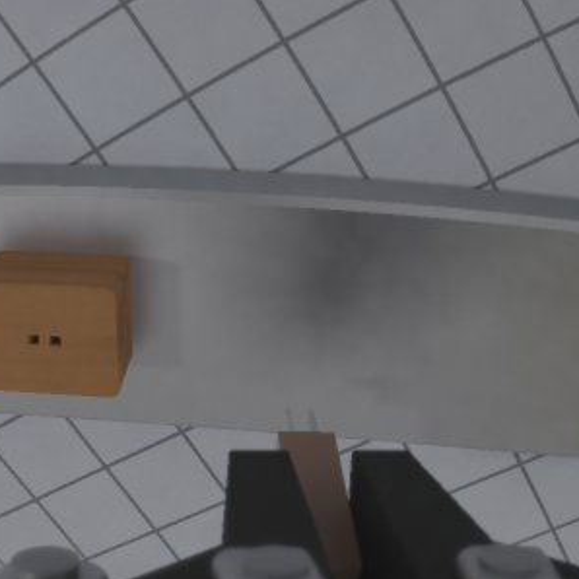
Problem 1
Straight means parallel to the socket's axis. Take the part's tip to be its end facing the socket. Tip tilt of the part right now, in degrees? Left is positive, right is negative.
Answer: +9°

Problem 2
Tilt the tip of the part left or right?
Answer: Right

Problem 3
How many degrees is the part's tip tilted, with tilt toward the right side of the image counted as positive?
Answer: -9°

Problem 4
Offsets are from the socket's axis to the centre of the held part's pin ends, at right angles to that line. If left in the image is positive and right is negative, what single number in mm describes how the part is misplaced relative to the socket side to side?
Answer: -30 mm
